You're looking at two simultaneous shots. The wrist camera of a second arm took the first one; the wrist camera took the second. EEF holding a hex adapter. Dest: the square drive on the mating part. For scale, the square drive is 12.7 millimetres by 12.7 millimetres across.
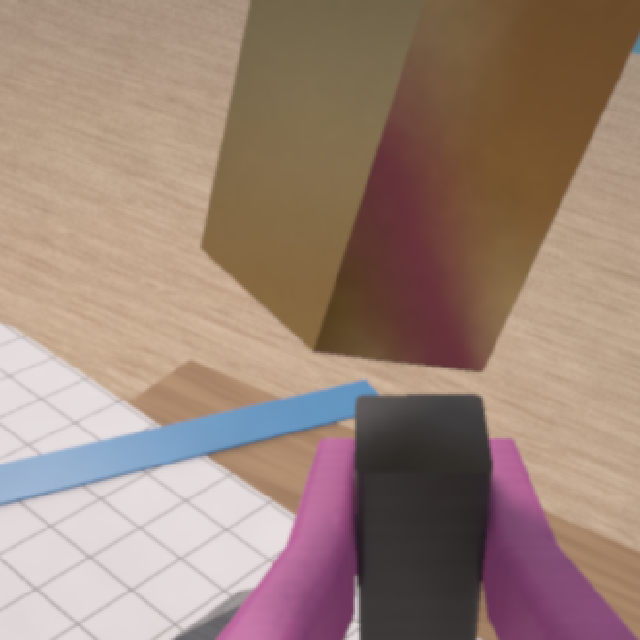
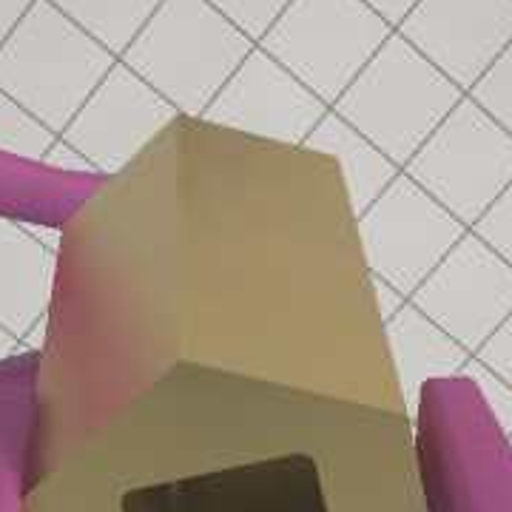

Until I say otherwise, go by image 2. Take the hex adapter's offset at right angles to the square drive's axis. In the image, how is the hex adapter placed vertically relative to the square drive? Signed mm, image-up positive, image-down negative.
+5.3 mm
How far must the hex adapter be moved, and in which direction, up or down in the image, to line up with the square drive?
5.3 mm down
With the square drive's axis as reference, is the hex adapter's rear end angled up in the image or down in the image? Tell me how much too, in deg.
Down, 18 degrees
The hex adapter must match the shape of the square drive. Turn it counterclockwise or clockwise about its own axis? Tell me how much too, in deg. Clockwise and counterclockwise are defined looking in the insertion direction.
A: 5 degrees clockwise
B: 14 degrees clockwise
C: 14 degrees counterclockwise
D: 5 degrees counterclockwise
B
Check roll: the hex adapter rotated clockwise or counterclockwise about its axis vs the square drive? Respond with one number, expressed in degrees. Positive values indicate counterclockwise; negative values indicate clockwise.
+14
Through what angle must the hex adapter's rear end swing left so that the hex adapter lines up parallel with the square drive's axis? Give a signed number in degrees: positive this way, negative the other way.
-1
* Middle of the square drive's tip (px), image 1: [421, 431]
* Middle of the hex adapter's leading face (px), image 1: [365, 276]
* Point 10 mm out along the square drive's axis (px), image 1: [424, 340]
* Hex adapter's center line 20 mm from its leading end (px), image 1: [440, 53]
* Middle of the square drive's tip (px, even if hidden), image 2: [162, 300]
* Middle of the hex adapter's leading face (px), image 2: [218, 263]
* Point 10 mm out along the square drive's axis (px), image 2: [164, 314]
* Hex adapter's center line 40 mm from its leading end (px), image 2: [233, 497]
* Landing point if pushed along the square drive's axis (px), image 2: [210, 248]
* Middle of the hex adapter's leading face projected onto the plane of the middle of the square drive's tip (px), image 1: [367, 401]
